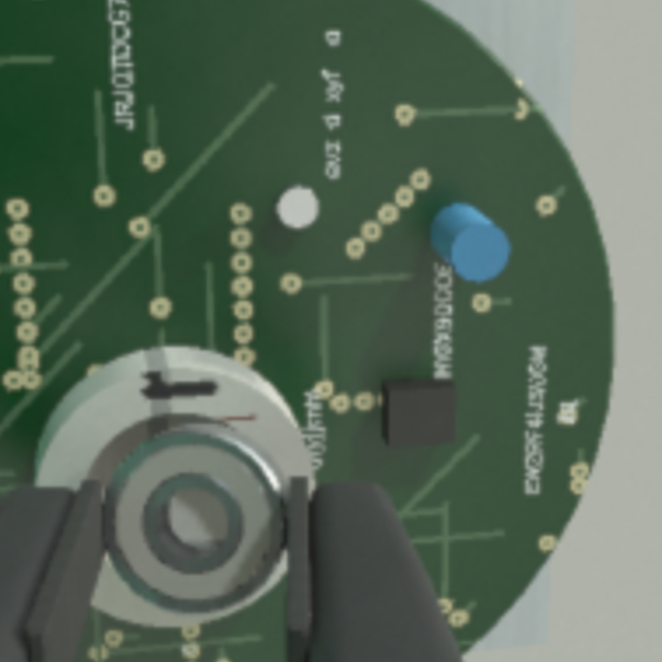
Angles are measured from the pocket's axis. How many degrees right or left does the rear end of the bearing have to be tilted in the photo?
12° right.
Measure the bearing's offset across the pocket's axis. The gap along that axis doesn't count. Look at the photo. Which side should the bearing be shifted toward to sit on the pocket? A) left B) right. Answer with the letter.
A
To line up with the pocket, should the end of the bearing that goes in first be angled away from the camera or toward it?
toward
